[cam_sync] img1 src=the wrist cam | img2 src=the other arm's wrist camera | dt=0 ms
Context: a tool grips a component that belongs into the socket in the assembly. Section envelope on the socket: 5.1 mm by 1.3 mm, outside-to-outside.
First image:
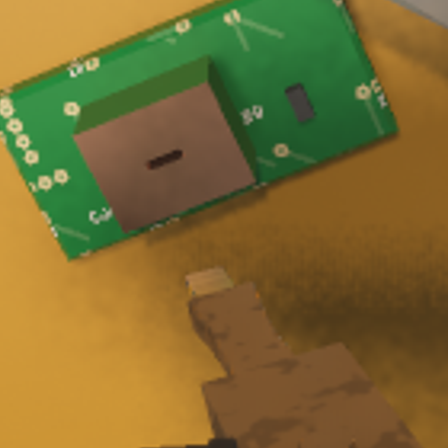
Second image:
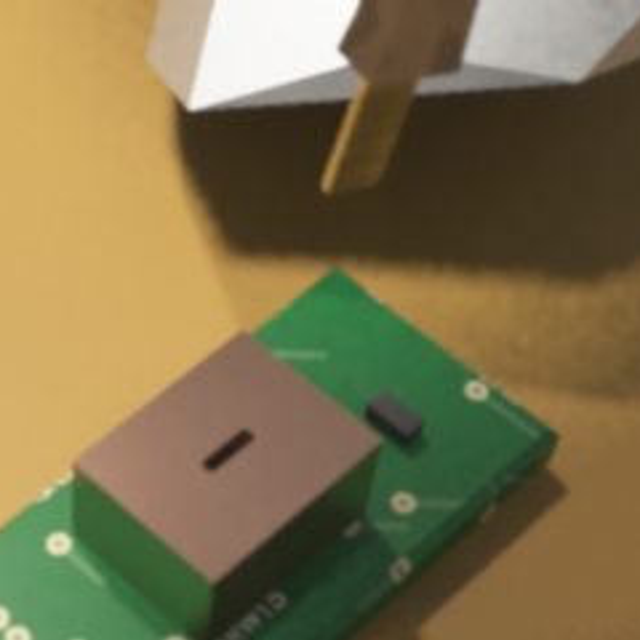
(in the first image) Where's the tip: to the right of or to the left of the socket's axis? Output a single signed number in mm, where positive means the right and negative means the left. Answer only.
6
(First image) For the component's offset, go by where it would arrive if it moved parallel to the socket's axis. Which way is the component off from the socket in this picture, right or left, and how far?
Right, 6 mm
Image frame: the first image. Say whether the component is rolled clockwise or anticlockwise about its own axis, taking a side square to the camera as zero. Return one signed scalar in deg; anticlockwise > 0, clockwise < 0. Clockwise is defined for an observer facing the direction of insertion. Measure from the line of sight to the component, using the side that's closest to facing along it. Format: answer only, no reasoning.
-16.2
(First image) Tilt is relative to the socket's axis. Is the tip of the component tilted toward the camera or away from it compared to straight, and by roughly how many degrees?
Away from the camera, 7.2°
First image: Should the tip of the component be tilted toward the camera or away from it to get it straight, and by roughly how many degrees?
Toward the camera, 7.2°
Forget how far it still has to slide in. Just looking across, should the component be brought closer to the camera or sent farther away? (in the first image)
closer
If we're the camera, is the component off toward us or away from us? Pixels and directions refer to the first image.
away from us
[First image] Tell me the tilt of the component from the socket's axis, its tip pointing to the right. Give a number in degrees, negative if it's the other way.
-14.1
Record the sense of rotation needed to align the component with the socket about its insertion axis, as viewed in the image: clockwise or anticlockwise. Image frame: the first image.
anticlockwise
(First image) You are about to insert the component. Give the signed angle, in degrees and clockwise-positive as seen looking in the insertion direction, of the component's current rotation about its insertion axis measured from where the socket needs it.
+14.0°
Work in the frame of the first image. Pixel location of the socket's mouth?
[164, 159]
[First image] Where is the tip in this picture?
[203, 273]
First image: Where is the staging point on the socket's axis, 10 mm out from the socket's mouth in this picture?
[159, 193]
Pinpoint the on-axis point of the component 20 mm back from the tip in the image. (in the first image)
[251, 352]
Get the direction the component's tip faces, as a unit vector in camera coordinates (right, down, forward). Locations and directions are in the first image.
[-0.32, -0.16, 0.93]
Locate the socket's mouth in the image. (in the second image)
[228, 450]
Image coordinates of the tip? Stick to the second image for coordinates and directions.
[349, 186]
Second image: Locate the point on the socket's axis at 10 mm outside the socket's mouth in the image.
[237, 368]
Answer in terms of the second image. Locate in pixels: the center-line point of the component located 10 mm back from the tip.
[402, 48]
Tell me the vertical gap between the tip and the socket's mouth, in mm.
28
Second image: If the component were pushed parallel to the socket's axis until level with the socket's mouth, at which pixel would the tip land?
[304, 442]
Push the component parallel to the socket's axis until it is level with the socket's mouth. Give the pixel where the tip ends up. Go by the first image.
[210, 169]
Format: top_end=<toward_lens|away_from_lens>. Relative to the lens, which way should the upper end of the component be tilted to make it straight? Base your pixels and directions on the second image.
top_end=toward_lens
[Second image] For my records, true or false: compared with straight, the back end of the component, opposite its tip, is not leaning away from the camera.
False
